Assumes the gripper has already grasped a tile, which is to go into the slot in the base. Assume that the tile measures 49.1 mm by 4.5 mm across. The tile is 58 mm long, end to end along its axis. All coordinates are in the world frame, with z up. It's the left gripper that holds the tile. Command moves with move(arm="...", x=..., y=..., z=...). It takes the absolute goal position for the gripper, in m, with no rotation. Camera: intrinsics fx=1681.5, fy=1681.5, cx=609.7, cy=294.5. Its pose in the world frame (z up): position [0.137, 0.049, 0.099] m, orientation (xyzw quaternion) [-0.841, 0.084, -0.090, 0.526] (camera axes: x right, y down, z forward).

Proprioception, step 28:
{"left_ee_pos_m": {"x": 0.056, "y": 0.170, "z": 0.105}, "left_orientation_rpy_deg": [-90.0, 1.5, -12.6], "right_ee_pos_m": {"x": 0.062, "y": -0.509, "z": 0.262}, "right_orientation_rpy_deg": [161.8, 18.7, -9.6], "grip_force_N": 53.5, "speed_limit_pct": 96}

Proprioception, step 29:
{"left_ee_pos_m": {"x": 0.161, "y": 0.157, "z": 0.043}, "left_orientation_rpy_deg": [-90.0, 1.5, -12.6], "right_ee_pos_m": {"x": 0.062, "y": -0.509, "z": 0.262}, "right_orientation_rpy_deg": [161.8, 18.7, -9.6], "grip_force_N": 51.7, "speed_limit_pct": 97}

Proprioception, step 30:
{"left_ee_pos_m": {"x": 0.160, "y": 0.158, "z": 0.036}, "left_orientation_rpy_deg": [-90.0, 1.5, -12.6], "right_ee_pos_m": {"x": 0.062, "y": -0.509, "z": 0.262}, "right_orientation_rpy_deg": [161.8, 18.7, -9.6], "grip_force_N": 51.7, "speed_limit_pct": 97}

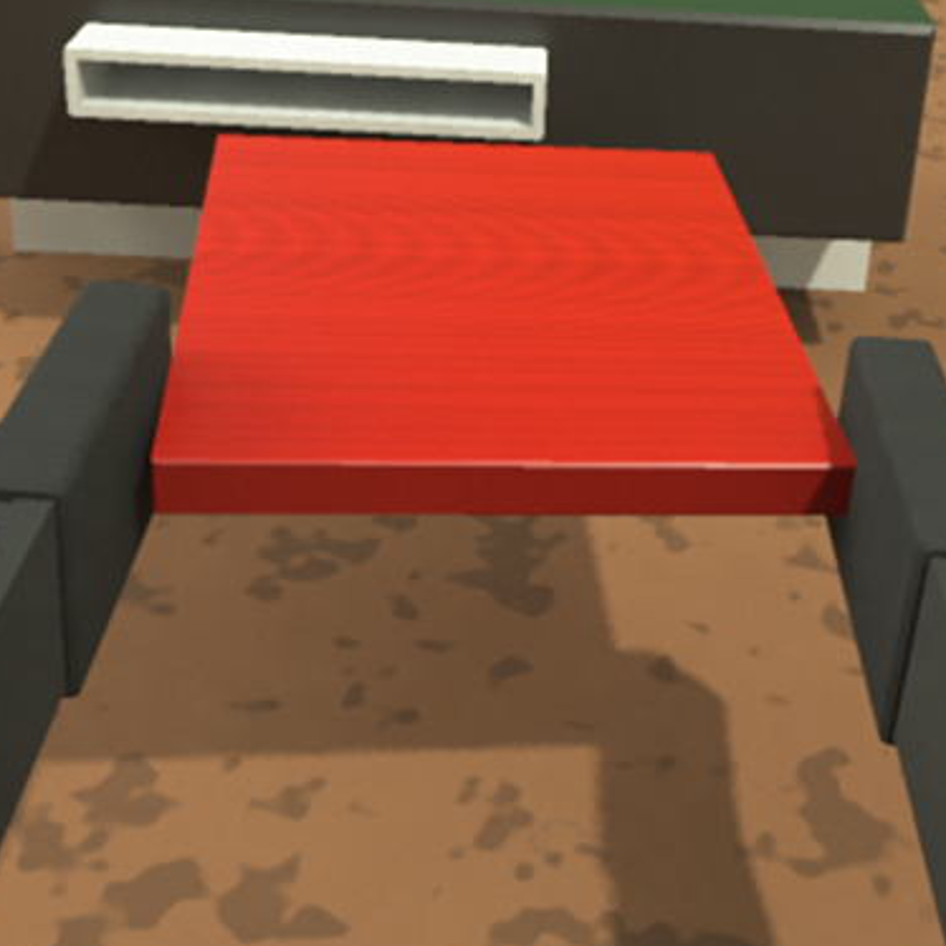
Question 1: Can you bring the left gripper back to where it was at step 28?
move(arm="left", x=0.056, y=0.170, z=0.105)
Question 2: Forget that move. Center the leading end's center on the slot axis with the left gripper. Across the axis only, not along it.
move(arm="left", x=0.141, y=0.162, z=0.036)
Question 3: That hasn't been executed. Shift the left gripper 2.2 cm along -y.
move(arm="left", x=0.160, y=0.136, z=0.036)
